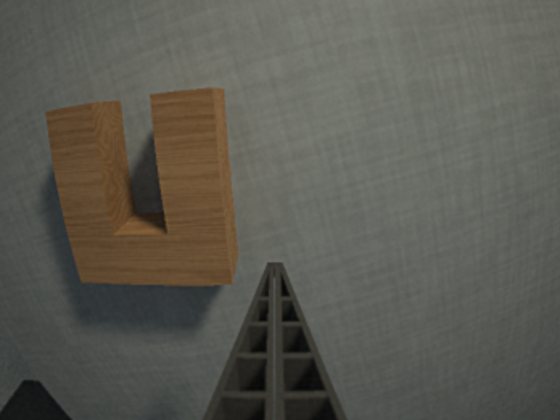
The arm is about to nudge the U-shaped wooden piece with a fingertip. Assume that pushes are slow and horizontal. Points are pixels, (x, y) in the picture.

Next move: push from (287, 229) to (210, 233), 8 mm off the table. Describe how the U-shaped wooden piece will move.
It slides, and turns clockwise by about 10° (seen from above).
